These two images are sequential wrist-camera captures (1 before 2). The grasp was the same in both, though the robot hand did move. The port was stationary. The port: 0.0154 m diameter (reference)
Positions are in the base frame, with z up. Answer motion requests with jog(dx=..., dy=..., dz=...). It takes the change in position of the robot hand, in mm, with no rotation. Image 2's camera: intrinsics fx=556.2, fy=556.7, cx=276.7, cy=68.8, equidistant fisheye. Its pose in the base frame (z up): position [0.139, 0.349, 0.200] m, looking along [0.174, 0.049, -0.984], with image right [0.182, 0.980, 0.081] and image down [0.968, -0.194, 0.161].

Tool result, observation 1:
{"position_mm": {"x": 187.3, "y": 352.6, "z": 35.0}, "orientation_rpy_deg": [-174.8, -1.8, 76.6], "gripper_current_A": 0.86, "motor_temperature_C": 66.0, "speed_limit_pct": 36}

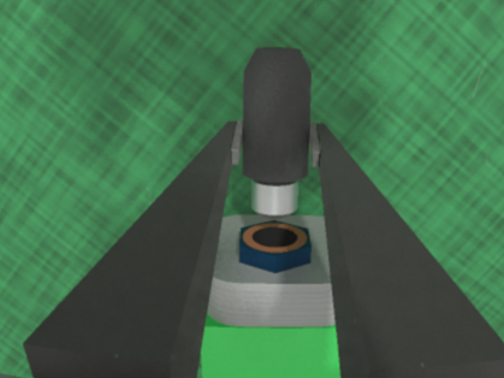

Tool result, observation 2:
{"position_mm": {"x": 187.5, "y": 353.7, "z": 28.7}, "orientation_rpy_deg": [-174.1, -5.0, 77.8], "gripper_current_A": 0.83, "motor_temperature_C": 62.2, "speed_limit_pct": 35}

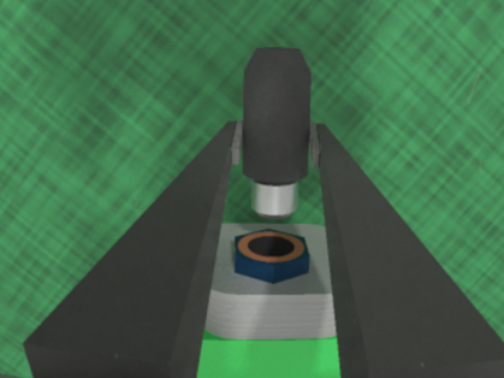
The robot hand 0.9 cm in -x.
jog(dx=-9.0, dy=0.0, dz=0.0)
